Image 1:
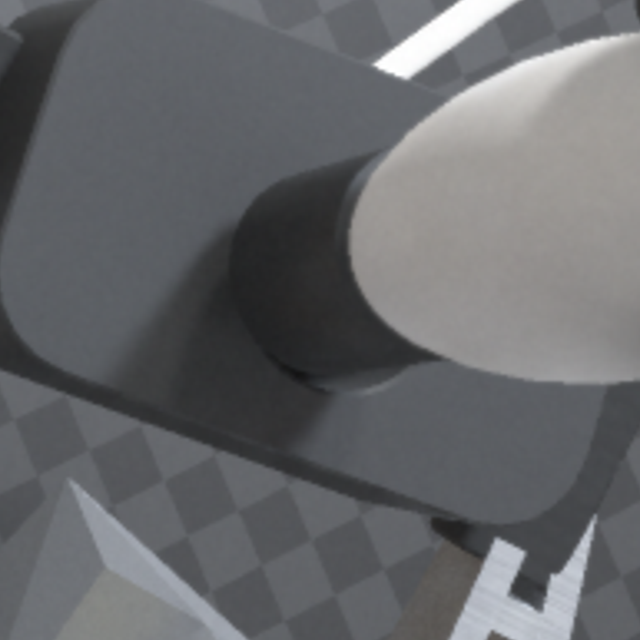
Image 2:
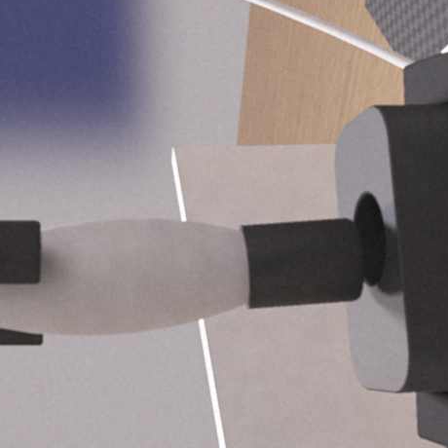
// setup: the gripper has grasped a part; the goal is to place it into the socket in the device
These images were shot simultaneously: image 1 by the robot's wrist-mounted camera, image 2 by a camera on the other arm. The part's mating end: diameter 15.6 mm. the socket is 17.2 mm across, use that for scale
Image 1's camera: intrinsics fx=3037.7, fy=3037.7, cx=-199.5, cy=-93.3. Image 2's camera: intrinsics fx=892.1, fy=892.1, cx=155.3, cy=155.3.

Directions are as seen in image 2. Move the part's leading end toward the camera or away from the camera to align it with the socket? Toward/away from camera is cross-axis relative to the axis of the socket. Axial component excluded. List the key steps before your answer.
Image 2: tip at (353, 259), socket at (368, 238)
Image 1: tip at (319, 273), socket at (346, 280)
Let g be the gap along the axis, d the offset away from image 2's camera, and s the offset downward in image 2
s ≈ 3.7 mm
In image 2 it looks 2.9 mm out along the axis: 0.94 g + 0.34 d = 2.9
In image 1 it looks -0.4 mm across the axis (down is positive): -0.92 d - 0.39 s = -0.4
Solving: g = 3.5 mm, d = -1.1 mm
Answer: Away
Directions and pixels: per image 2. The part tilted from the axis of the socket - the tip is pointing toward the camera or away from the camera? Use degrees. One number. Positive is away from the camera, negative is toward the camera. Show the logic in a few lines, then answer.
If it were straight, the part would be seen about 71° from end-on
It's seen about 77° from end-on
Its back end leans 77 - 71 = 6° away from the camera, so its tip points toward the camera
Answer: -6
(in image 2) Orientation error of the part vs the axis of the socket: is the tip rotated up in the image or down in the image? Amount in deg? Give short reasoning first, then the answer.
Tip at (353, 259)
50 mm back along its center line: (85, 278)
If it were straight, that would be at (84, 267)
The difference has a component of 11.7 px down in the image
At about 5.53 px/mm, that's 11.7 / 5.53 = 2.1 mm
Its back end leans asin(2.1 / 50) = 2° that way, so its tip points up in the image
Answer: 2 deg up
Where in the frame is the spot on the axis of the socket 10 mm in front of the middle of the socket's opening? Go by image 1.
(402, 282)
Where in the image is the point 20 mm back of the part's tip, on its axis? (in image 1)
(434, 249)
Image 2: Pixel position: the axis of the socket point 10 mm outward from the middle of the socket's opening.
(316, 240)
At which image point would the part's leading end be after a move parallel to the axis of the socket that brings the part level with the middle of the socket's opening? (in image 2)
(371, 258)
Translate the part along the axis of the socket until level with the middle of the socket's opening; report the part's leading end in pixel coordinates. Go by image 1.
(301, 273)
